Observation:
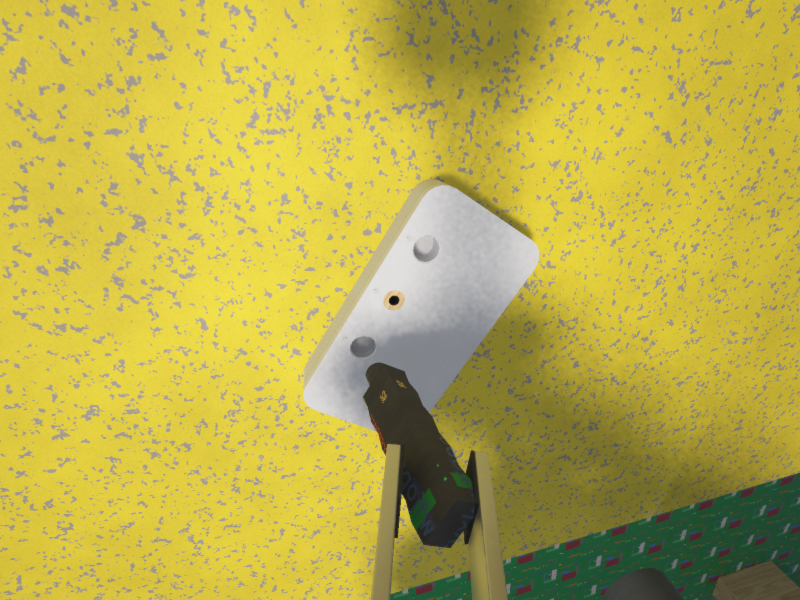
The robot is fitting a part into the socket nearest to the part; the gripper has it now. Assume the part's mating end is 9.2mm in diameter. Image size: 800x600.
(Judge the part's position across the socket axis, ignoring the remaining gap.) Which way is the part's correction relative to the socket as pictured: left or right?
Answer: Left

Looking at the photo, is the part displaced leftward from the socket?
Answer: No

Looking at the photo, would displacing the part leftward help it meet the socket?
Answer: Yes

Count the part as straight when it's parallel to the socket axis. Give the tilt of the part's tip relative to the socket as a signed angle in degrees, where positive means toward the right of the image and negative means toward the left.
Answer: -7°

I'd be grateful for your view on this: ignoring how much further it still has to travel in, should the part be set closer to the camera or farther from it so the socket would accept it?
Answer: closer
